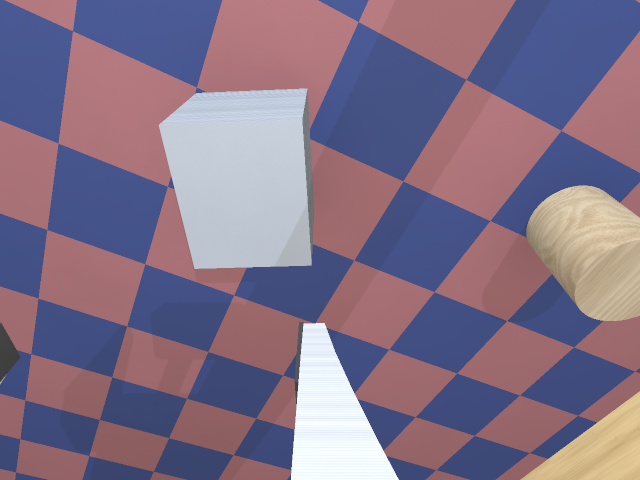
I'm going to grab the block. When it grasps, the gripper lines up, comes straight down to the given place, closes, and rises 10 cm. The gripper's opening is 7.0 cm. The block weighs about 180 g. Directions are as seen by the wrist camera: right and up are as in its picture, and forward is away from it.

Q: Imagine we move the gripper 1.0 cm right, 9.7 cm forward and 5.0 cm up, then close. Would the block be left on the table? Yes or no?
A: No
